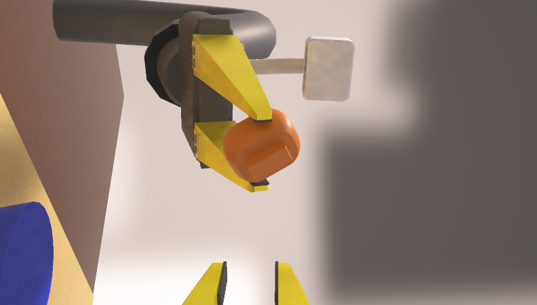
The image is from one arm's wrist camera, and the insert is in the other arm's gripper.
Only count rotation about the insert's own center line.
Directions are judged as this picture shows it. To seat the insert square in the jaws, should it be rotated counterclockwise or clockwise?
clockwise

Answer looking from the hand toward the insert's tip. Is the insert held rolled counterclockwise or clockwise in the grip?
clockwise

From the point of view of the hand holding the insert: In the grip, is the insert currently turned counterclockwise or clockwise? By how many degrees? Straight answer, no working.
30.2° clockwise
